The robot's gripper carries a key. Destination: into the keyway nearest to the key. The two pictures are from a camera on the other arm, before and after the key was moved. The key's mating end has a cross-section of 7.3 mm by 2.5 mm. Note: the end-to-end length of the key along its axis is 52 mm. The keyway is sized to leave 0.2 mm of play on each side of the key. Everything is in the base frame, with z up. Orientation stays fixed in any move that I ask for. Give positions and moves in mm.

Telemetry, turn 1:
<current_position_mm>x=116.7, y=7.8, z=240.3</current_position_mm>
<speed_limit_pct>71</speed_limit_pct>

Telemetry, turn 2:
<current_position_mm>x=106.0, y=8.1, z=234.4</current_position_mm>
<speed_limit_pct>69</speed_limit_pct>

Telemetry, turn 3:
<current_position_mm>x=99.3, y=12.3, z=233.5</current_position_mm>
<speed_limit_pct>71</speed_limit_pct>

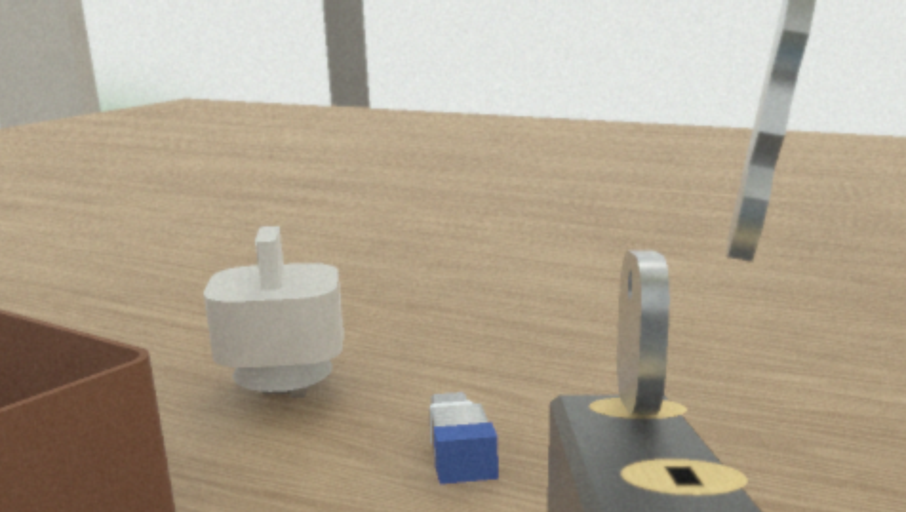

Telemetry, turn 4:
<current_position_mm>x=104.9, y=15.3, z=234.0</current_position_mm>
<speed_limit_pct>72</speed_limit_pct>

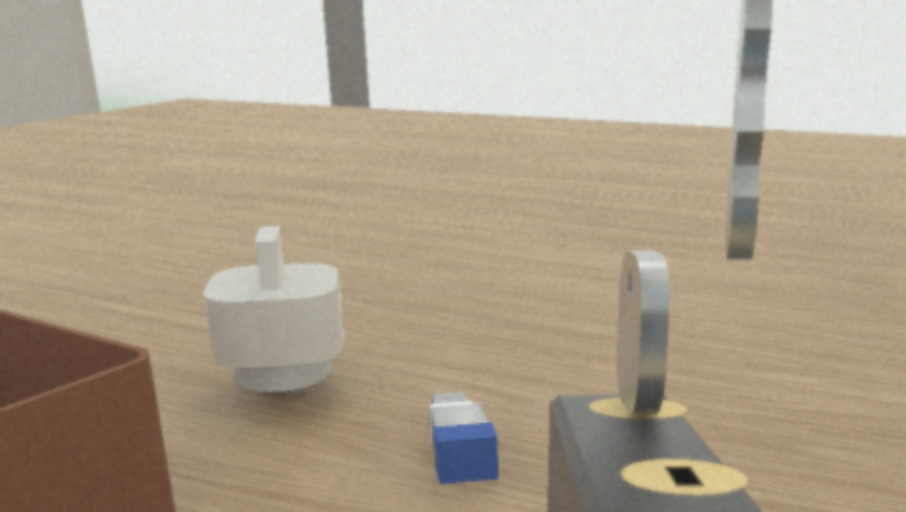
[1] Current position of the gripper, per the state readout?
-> x=104.9, y=15.3, z=234.0
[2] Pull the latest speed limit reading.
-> 72%
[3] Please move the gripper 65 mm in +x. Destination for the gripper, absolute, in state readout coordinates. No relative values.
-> x=169.9, y=15.3, z=234.0
